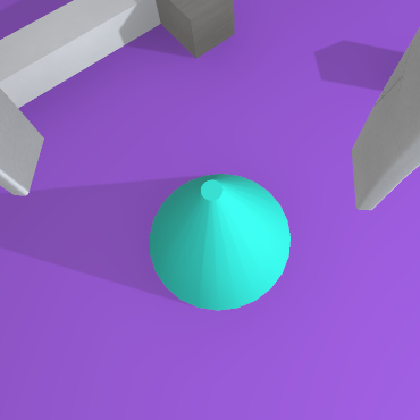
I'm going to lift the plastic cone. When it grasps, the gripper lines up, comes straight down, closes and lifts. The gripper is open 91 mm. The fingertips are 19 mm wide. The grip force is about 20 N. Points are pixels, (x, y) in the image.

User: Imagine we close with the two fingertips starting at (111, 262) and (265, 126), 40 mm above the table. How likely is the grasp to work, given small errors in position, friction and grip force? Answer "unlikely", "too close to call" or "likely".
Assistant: too close to call
